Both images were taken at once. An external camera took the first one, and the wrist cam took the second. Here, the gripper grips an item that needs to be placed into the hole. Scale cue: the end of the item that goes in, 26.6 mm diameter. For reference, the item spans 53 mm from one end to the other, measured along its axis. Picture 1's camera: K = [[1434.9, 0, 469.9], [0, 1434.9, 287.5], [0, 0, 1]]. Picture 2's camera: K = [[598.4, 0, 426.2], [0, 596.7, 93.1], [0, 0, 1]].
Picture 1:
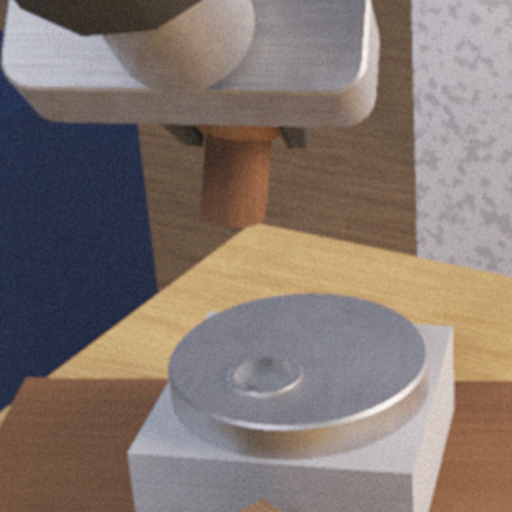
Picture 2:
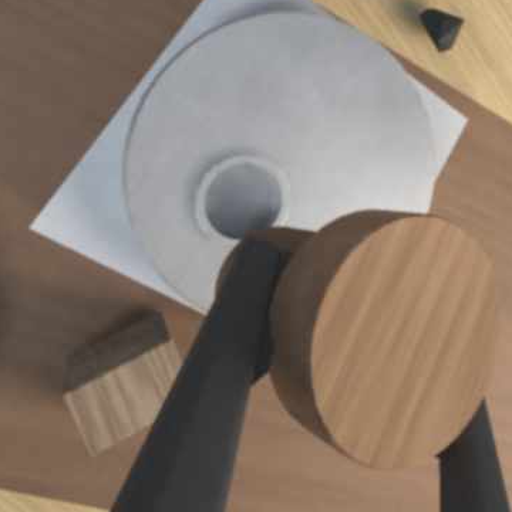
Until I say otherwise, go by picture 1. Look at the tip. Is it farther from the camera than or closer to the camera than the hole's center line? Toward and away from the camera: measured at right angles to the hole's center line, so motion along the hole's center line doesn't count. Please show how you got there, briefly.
Picture 1: tip at (232, 215), hole at (265, 373)
Picture 2: tip at (273, 286), hole at (244, 201)
Let g be the gap along the axis, d the offset away from picture 1's camera, and s the offset to the right in picture 1
s ≈ -8.0 mm
In picture 1 it looks 66.0 mm out along the axis: 0.85 g + 0.52 d = 66.0
In picture 2 it looks 14.4 mm across the axis (down is positive): -0.98 d - 0.18 s = 14.4
Solving: g = 85.7 mm, d = -13.2 mm
Final answer: Closer

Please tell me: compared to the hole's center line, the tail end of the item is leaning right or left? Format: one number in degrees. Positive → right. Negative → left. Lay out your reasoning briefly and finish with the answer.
Tip at (232, 215)
30 mm back along its center line: (238, 146)
If it were straight, that would be at (226, 148)
The difference has a component of 12.0 px right
At about 2.5 px/mm, that's 12.0 / 2.5 = 4.8 mm
Its tail end leans asin(4.8 / 30) = 9° that way, so its tip points left
Final answer: 9

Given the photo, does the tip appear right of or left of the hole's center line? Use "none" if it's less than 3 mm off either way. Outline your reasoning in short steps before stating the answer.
Tip at (232, 215), hole at (265, 373)
Gap along the axis ≈ 85.7 mm
Pushed straight in, it lands at (248, 390)
Its miss has a component of 18.1 px left
Scale that way ≈ 2.27 px/mm
Offset = 18.1 / 2.27 = 8.0 mm
Final answer: Left

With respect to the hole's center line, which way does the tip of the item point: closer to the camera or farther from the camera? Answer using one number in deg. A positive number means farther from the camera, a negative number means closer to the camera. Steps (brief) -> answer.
If it were straight, the item would be seen about 65° from end-on
It's seen about 70° from end-on
Its tail end leans 70 - 65 = 5° farther from the camera, so its tip points closer to the camera
Final answer: -5
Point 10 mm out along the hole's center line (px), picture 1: (263, 354)
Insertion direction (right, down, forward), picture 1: [0.00, 0.88, 0.48]
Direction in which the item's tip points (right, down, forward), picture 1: [-0.14, 0.92, 0.37]
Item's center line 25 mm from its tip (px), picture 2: (329, 305)
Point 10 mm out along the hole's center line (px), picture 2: (250, 204)
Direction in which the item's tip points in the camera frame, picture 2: [-0.62, 0.10, 0.77]
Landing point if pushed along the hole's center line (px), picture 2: (211, 233)
